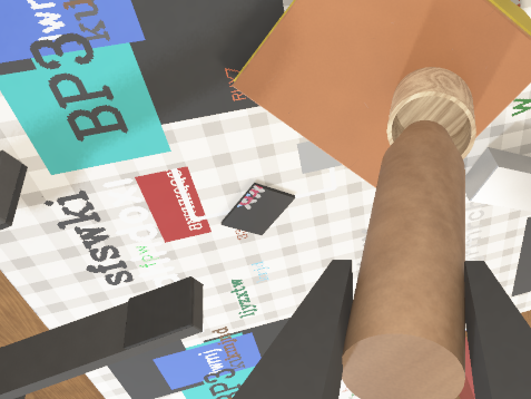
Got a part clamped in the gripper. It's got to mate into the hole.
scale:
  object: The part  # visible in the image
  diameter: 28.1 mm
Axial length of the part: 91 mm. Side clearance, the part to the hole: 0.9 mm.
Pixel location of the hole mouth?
(431, 132)

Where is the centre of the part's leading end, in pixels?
(425, 140)

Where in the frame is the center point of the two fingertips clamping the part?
(408, 280)

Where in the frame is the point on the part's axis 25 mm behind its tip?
(421, 185)

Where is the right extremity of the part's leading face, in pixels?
(450, 142)

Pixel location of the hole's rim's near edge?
(433, 95)

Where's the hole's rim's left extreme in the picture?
(391, 130)

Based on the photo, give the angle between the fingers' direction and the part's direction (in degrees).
16.3

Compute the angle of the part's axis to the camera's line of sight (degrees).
34.8

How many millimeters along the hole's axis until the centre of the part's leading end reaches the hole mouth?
8.5 mm

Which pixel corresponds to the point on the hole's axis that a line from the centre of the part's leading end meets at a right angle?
(430, 143)

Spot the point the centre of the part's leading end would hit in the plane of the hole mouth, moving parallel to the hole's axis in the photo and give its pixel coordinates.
(426, 129)

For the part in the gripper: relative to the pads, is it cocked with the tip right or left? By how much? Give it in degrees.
4.4 degrees right

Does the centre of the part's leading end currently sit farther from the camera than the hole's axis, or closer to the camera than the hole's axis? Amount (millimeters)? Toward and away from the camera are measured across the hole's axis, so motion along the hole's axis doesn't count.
1.0 mm closer

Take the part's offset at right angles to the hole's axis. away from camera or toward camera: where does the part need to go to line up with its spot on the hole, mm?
away from camera, 1.0 mm

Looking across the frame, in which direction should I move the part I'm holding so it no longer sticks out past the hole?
To the right.

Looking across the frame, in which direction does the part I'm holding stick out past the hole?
To the left.

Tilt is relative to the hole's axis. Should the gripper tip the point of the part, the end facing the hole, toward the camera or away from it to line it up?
Away from it

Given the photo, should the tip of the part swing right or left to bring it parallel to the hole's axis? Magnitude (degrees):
1.5 degrees left

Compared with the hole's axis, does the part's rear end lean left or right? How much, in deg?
1.5 degrees left
